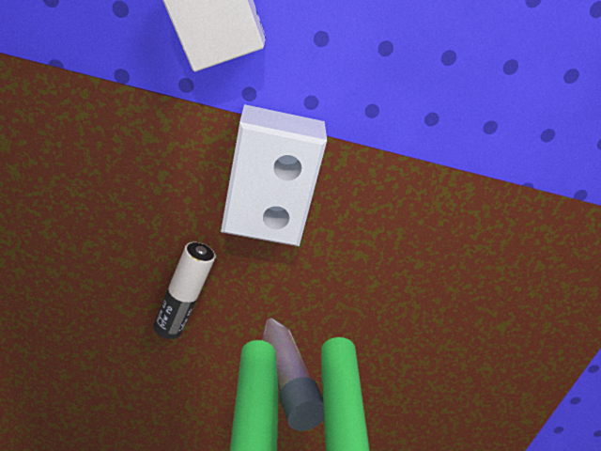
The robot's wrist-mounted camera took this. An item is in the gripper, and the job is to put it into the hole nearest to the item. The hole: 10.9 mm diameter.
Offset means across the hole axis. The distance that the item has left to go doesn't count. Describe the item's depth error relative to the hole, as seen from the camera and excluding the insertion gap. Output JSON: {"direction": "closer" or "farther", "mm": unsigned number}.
{"direction": "closer", "mm": 5.7}

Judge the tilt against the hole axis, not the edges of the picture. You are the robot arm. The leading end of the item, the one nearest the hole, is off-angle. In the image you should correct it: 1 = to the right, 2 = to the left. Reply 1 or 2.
1
